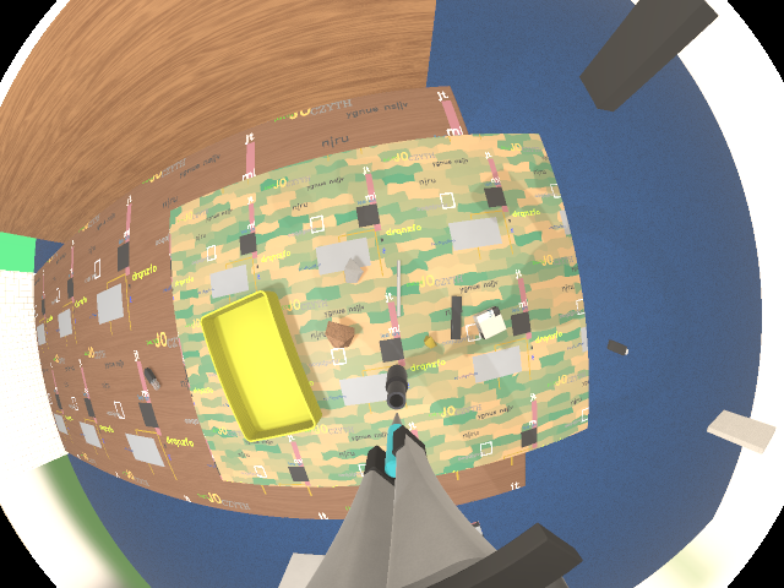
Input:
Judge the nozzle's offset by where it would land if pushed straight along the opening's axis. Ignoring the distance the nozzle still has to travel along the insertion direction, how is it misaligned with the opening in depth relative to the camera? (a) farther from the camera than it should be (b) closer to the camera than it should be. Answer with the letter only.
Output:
a
